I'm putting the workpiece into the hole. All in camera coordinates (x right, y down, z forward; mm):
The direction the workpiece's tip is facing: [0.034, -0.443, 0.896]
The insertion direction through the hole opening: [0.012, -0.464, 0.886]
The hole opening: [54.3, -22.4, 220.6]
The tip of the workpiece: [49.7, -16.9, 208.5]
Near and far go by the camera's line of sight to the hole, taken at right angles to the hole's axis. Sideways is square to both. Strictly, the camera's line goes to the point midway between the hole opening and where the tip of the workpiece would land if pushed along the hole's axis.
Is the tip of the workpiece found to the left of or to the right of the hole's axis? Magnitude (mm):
3 mm left
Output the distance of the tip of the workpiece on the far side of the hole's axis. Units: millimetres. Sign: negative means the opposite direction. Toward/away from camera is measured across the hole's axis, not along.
-3
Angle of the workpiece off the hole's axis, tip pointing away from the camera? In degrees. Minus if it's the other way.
1.8
